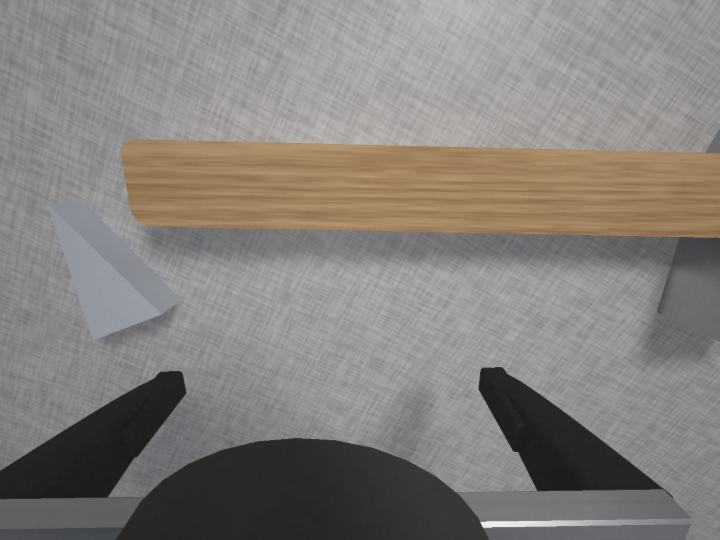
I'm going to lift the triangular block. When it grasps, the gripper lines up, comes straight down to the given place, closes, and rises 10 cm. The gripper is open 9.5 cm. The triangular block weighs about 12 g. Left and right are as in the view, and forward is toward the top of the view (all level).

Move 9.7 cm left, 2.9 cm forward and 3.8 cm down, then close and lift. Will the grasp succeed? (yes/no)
yes
